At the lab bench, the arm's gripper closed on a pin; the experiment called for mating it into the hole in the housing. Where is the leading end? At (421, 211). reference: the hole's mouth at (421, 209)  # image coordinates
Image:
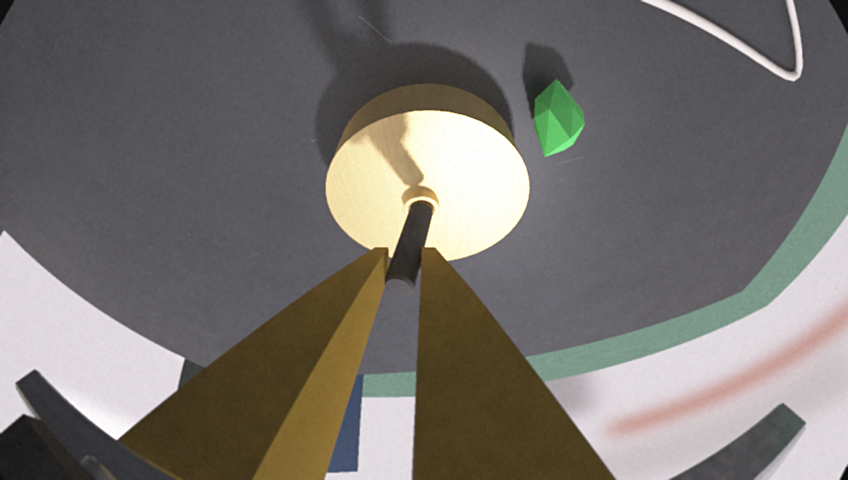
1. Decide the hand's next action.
Tilt the pin's back end 10° right and 10° farther from the camera, pivoting on its leading end. Move the pin 7.2 mm farther from the camera. Then push it straight in.
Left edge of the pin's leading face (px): (411, 210)
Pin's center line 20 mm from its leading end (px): (413, 238)
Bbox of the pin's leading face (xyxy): [411, 203, 431, 219]
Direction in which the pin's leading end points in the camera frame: [0.17, -0.67, 0.73]
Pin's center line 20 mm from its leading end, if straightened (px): (420, 244)
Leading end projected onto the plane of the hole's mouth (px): (421, 199)
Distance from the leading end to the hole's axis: 7.2 mm
